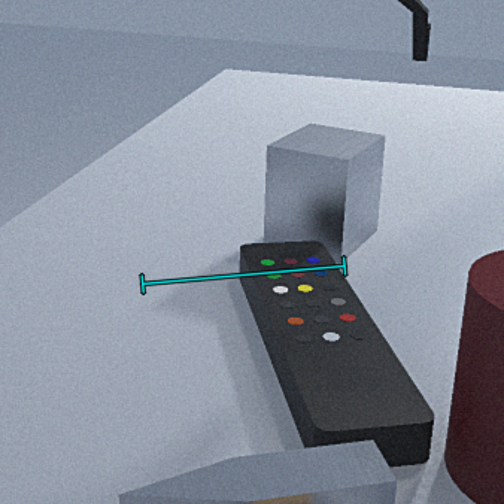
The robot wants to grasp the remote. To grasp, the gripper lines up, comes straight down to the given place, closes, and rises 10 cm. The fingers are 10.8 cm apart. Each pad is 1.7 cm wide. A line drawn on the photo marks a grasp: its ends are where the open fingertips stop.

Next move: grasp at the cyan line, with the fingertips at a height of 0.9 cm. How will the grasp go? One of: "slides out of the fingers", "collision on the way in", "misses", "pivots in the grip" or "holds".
holds
